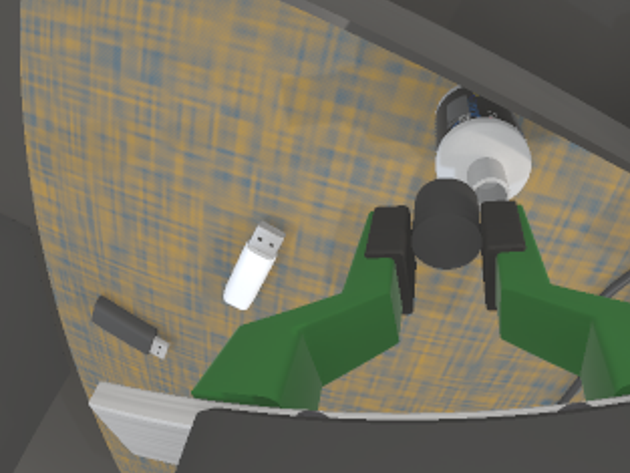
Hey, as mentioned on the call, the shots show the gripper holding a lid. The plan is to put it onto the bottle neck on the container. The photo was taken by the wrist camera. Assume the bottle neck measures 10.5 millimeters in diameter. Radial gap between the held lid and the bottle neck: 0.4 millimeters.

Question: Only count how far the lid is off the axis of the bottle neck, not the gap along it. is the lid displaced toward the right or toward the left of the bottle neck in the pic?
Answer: toward the left
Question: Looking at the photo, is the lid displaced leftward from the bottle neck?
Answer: Yes
